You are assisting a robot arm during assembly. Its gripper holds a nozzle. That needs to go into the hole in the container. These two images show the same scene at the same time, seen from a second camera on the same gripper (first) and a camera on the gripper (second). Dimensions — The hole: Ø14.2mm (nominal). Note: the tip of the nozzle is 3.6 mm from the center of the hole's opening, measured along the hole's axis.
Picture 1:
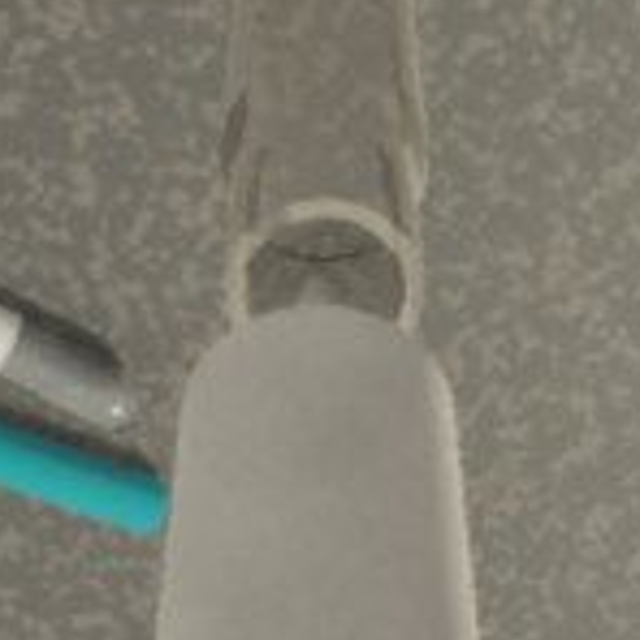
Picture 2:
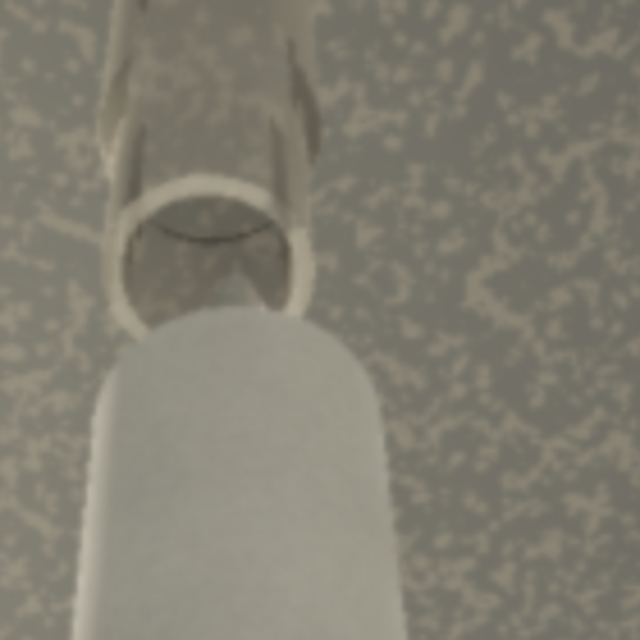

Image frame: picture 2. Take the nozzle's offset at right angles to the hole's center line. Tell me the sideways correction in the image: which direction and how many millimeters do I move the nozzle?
Left, 2 mm

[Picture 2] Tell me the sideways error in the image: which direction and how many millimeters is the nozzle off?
Right, 2 mm

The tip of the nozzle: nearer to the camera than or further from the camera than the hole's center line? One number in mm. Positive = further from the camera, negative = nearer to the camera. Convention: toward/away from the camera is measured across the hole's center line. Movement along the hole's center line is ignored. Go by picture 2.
-1
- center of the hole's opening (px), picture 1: (324, 291)
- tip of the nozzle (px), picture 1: (317, 287)
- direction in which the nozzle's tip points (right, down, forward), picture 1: [0.00, -0.62, 0.79]
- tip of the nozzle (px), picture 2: (236, 286)
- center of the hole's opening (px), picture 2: (208, 273)
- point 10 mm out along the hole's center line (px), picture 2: (207, 336)
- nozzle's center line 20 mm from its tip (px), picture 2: (237, 424)
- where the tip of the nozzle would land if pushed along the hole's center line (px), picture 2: (236, 264)
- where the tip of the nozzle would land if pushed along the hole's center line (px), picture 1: (317, 267)
